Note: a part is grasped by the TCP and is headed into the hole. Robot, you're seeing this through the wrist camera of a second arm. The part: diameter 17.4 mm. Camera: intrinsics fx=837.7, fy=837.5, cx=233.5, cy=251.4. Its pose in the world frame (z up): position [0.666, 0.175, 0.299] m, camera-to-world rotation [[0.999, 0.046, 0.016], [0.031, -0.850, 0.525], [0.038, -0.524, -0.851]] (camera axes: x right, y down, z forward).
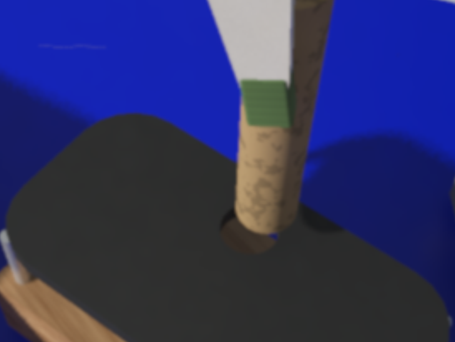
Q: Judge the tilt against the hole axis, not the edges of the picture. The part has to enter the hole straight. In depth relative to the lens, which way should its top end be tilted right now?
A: Away from the lens
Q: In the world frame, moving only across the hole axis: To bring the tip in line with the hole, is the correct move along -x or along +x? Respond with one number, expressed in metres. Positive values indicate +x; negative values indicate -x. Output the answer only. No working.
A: -0.0041
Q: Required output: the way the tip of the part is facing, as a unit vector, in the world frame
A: [0.01, 0.06, -1.00]
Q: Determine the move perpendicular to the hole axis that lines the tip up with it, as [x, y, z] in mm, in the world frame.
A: [-4.1, 0.5, 0.0]
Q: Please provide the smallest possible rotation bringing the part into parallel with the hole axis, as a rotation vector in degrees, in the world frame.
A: [-4, 1, 0]
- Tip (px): (266, 207)
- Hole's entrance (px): (249, 228)
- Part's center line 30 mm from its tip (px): (273, 145)
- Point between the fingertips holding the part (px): (279, 71)
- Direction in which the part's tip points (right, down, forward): [-0.03, 0.47, 0.88]
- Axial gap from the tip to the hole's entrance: 0.0123 m
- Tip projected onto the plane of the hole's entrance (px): (263, 230)
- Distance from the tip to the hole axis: 0.0042 m
